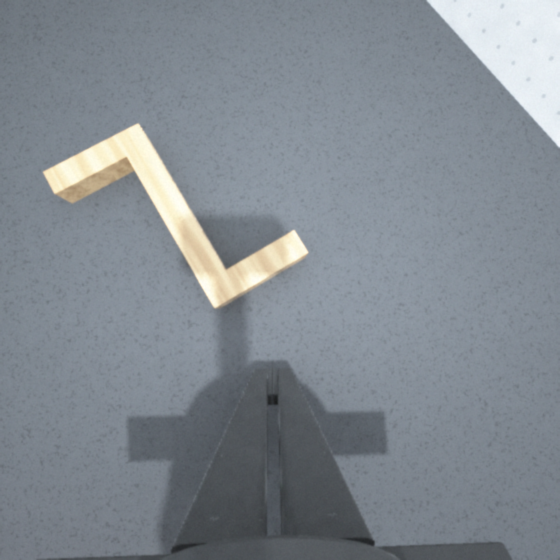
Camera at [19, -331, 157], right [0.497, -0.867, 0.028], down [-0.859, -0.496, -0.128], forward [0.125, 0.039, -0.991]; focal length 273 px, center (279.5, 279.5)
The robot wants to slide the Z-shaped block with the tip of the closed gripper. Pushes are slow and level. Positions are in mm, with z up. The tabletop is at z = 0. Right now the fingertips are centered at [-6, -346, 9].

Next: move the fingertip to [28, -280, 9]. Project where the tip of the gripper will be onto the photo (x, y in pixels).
[199, 254]

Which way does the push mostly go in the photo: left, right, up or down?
up

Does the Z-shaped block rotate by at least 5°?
No
